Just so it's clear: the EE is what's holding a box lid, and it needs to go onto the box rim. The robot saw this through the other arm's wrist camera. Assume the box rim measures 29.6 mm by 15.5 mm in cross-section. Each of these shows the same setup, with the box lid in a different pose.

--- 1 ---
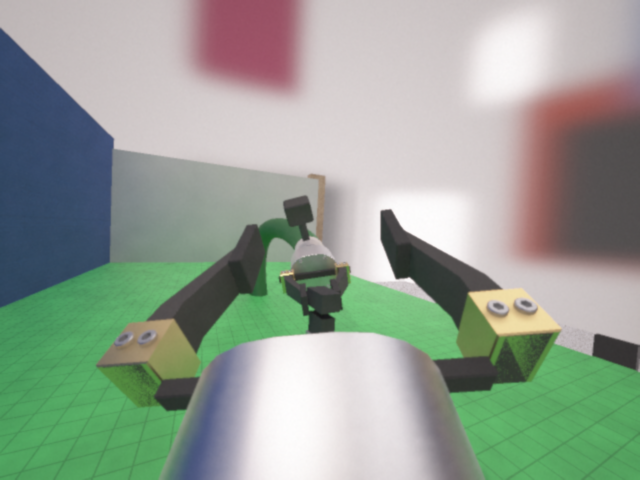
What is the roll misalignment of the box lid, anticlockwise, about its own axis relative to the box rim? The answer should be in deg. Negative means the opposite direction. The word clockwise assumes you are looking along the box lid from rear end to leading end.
0.0
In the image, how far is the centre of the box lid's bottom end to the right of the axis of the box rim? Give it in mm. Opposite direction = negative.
0.4
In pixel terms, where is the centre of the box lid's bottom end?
(322, 307)
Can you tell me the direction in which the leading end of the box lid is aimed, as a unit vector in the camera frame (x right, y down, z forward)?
[-0.05, 1.00, 0.04]

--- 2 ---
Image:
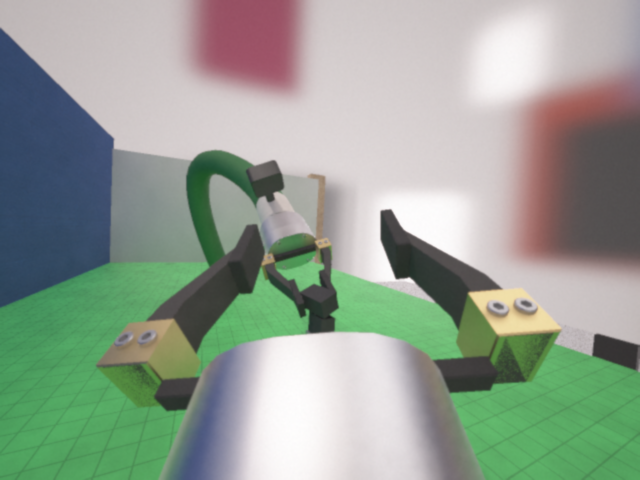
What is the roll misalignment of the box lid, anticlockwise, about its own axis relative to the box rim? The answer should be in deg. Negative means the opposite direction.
12.7
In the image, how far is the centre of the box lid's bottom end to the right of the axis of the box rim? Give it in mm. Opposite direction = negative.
-1.8
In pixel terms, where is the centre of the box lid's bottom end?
(320, 307)
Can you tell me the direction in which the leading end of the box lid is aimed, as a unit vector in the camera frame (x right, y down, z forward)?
[0.18, 0.93, 0.32]

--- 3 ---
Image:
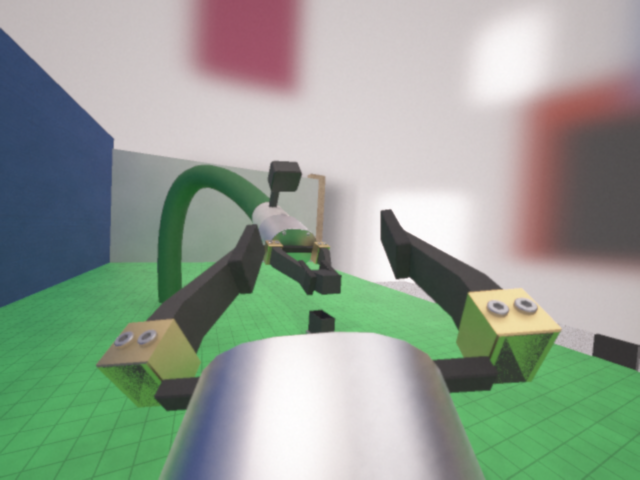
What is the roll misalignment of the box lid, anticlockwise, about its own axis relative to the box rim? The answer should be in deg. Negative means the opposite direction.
0.0
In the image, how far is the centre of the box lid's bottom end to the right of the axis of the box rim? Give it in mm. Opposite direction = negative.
0.0
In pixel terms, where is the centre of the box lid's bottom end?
(323, 290)
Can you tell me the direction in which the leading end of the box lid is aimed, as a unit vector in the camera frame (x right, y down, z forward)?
[-0.05, 1.00, 0.04]
